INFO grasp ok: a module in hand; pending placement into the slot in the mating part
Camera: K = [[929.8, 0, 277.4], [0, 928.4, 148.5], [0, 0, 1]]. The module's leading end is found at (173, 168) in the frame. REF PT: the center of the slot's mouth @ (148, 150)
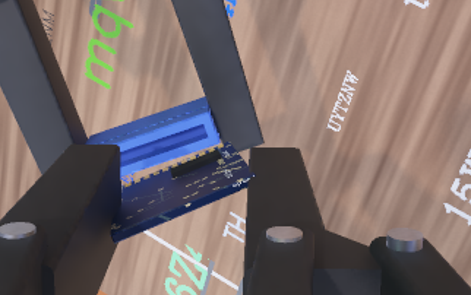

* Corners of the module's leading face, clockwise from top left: (115, 188), (228, 141), (231, 148), (118, 195)
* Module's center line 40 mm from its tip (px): (184, 206)
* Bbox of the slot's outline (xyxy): [88, 123, 208, 176]
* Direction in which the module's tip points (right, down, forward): [-0.15, -0.14, 0.98]
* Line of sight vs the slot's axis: 13°
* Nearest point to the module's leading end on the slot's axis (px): (144, 166)
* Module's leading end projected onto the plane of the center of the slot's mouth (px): (176, 151)
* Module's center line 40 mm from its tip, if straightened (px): (165, 225)

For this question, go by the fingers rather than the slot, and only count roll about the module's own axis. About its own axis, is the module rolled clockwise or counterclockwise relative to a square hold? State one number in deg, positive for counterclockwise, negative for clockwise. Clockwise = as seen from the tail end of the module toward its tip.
+23

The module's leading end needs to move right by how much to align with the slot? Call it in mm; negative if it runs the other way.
-6.0

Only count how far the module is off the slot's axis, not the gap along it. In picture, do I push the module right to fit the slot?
No

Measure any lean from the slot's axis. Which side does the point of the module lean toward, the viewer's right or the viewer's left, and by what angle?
The viewer's left, 4°

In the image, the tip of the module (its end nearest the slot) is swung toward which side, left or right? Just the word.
left

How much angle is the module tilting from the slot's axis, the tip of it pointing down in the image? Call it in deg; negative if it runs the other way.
+4

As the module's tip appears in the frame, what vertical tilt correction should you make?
Tip tilted up

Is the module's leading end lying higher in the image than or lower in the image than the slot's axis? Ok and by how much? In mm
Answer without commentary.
Lower, 0.4 mm

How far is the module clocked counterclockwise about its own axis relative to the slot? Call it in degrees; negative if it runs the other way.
+3

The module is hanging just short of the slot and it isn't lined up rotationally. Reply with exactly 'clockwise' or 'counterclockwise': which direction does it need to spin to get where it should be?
clockwise
